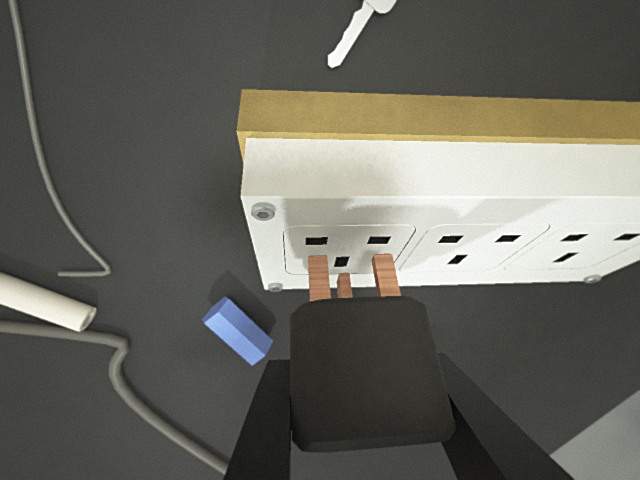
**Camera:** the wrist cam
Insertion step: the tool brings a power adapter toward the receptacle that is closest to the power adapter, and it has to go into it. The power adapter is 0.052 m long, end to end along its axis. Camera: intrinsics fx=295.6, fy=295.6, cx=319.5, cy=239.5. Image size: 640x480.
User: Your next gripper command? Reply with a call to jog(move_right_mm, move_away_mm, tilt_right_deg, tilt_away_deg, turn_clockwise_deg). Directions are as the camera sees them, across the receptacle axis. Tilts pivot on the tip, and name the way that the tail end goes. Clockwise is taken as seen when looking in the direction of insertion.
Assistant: jog(0.1, 0.0, -1, 0, 0)
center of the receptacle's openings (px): [344, 253]
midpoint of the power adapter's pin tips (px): [345, 268]
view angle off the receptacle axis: 63.3°
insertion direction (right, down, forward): [-0.06, -0.87, 0.50]
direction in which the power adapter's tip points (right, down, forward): [-0.07, -0.87, 0.49]
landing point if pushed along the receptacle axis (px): [343, 253]
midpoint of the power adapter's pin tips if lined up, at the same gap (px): [345, 268]
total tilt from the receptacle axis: 0.6°
